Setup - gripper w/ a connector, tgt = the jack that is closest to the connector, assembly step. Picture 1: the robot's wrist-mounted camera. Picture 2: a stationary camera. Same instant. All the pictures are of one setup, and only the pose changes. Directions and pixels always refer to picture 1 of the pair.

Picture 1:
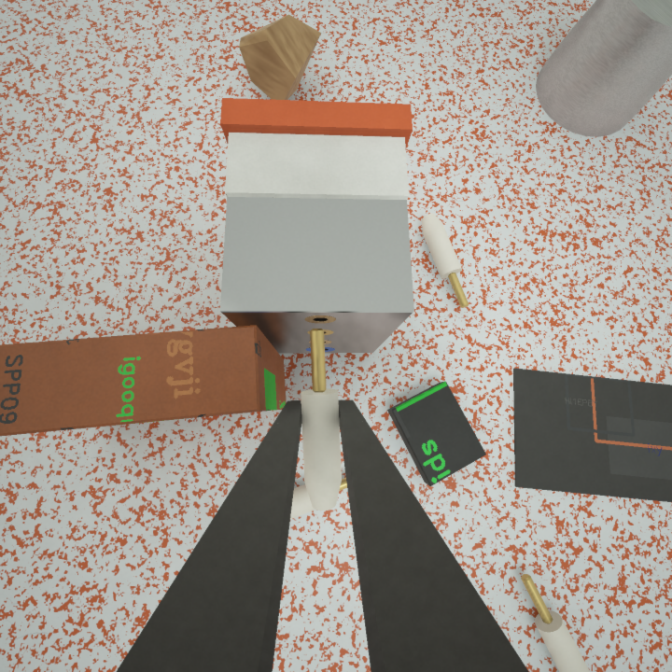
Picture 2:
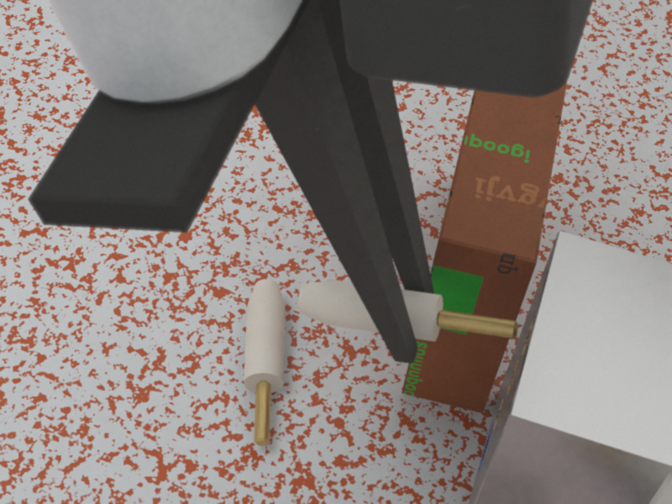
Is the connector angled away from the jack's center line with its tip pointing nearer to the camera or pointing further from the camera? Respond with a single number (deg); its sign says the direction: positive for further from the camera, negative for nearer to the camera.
-12.2

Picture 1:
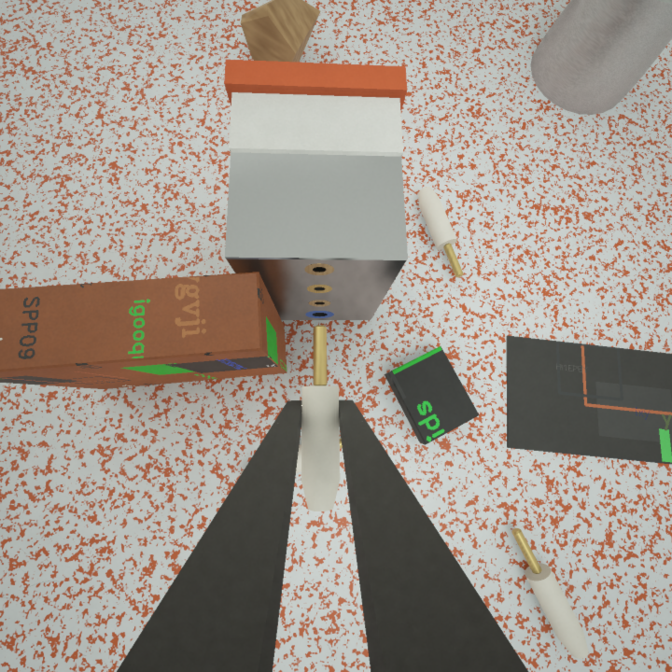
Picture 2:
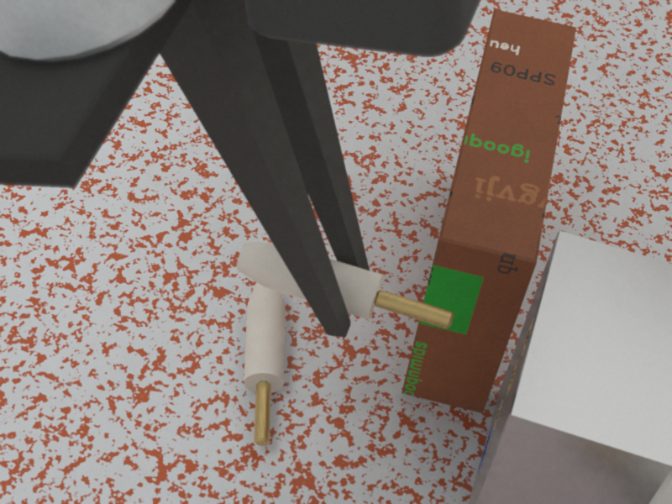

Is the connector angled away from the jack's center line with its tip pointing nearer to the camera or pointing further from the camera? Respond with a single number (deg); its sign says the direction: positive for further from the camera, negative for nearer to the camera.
0.0
